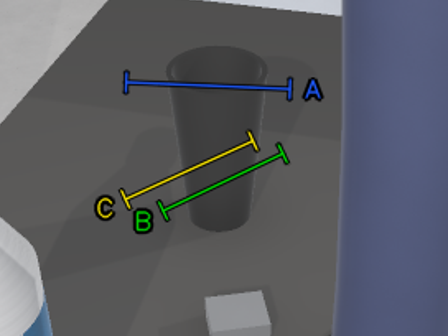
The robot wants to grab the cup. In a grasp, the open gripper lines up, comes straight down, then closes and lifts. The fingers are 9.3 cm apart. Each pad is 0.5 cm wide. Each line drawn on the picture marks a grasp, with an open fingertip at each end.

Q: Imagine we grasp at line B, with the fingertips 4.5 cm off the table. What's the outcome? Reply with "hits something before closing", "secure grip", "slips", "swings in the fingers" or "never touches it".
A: slips
